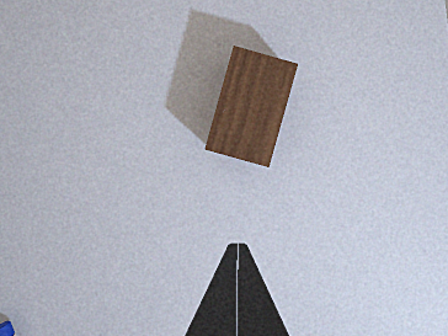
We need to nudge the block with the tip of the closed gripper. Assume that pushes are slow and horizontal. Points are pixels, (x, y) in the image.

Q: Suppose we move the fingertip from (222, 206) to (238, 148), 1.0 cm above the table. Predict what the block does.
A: It slides along with almost no turn.
